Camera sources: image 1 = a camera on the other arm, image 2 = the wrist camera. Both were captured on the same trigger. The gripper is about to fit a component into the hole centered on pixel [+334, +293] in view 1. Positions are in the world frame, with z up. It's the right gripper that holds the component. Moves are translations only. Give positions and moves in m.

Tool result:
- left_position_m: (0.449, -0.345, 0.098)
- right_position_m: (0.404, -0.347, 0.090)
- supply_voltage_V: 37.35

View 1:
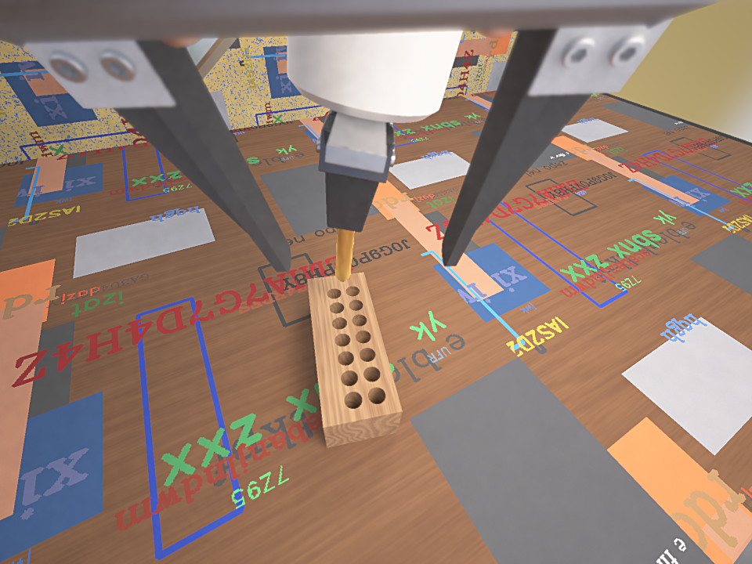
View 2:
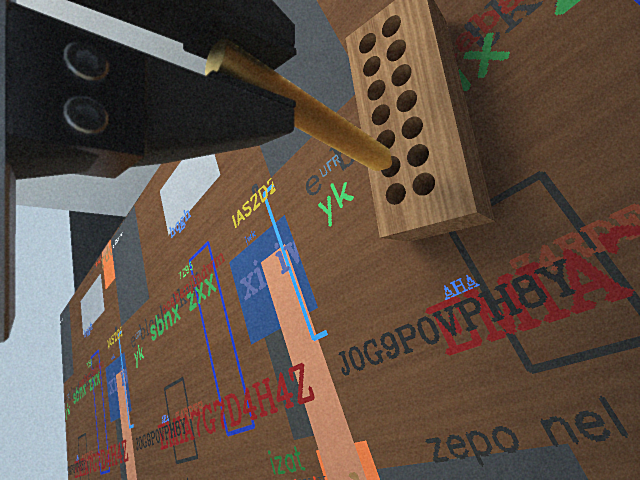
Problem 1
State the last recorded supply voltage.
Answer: 37.35 V
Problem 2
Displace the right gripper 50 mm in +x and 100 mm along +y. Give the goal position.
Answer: (0.454, -0.247, 0.090)
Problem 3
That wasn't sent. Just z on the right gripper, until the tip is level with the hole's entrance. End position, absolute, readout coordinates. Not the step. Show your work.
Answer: Now at (0.404, -0.347, 0.090)
Move by (0.000, 0.000, -0.020)
x: 0.404 + 0.000 = 0.404
y: -0.347 + 0.000 = -0.347
z: 0.090 - 0.020 = 0.070
=> (0.404, -0.347, 0.070)
